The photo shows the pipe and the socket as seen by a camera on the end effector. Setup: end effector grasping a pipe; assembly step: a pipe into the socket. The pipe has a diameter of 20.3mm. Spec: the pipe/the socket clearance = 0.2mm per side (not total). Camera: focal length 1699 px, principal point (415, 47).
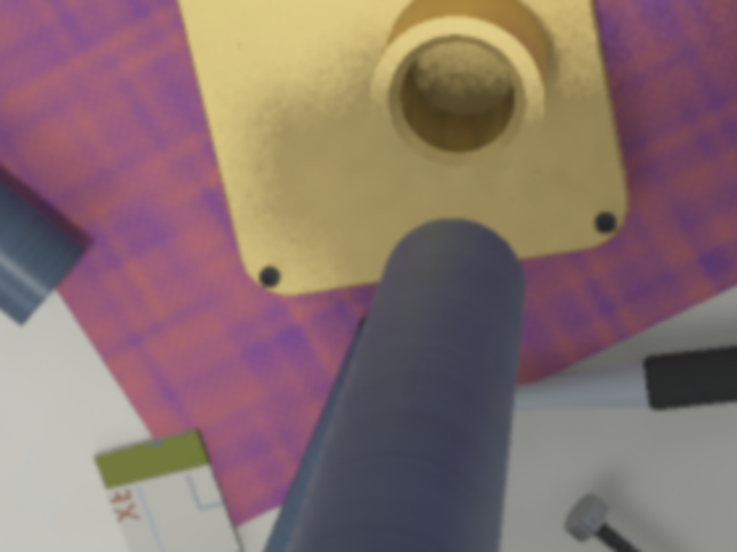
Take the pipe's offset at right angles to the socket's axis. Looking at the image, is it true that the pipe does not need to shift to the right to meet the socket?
Yes
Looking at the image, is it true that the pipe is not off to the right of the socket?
No
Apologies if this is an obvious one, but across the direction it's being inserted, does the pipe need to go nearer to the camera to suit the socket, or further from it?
nearer
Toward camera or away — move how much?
5.8 mm toward the camera.
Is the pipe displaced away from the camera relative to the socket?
Yes
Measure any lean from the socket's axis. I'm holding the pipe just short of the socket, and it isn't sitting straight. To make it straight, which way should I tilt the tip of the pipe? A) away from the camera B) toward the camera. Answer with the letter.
B
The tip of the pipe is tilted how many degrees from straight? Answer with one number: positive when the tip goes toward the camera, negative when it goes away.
-3°
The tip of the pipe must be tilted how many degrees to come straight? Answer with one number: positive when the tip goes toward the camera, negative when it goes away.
+3°
